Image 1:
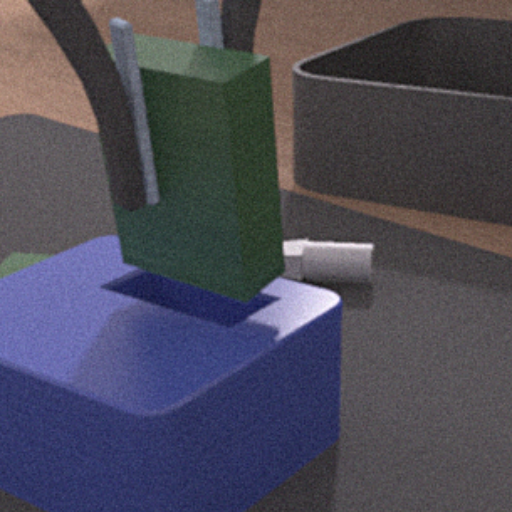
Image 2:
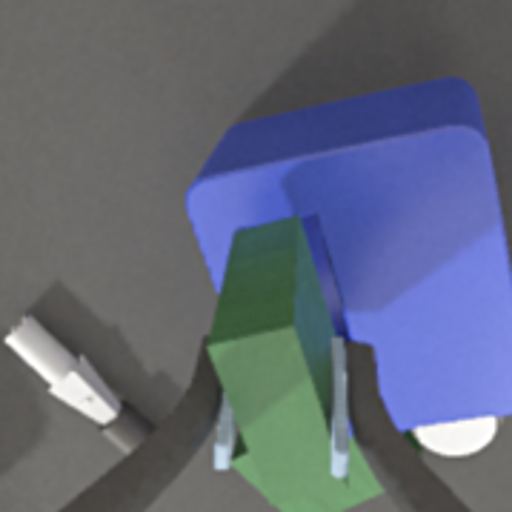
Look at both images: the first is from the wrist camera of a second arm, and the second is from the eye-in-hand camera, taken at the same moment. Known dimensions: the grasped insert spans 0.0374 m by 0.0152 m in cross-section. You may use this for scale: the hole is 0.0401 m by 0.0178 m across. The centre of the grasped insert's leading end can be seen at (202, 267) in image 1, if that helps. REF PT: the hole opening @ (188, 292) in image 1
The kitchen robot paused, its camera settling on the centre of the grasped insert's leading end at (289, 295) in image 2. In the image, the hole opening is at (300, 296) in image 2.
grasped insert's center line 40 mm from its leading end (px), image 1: (180, 99)
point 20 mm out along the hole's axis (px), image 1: (182, 212)
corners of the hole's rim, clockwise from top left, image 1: (103, 286), (151, 263), (276, 298), (229, 325)
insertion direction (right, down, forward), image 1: [0.04, 0.83, 0.55]
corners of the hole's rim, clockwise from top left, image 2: (240, 230), (314, 216), (355, 357), (287, 366)
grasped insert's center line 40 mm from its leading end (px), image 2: (283, 394)
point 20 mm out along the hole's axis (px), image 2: (287, 343)
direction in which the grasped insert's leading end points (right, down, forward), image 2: [0.05, -0.39, 0.92]
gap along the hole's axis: 7.5 mm
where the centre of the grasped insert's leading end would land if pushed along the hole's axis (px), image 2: (294, 278)
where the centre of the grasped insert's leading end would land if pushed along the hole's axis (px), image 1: (204, 297)
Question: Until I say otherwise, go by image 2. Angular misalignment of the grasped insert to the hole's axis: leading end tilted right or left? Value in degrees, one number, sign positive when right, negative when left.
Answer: -6
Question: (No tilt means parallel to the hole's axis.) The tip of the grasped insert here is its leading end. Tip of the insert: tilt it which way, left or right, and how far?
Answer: 6° to the right
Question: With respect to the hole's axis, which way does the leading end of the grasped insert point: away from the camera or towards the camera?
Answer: away
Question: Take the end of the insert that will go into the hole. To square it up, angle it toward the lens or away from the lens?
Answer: Toward the lens
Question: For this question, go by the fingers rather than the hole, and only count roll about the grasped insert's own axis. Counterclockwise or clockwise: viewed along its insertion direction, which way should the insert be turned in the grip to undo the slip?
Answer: It should be turned clockwise in the grip.
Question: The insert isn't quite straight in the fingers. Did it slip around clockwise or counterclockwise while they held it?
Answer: It slipped around counterclockwise, 19 degrees.
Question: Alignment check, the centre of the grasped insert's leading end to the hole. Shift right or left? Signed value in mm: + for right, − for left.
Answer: 2.5
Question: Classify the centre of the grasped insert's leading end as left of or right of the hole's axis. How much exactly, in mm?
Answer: left, 2.5 mm
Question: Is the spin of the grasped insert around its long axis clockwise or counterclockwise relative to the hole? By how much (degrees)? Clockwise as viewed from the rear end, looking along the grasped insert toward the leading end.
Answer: 0°
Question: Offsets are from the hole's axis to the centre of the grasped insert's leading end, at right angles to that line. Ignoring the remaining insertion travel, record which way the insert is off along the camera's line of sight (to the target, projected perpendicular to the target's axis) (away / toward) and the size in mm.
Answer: Toward, 4.3 mm
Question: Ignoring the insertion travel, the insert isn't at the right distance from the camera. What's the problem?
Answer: It's too close to the camera.
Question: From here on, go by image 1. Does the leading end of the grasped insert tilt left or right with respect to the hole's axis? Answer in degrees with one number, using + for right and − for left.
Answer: 4
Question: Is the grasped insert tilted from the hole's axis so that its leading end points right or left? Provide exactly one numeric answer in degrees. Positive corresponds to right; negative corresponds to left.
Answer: 4
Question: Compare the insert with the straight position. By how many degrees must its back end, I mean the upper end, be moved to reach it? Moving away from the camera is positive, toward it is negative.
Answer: +7°
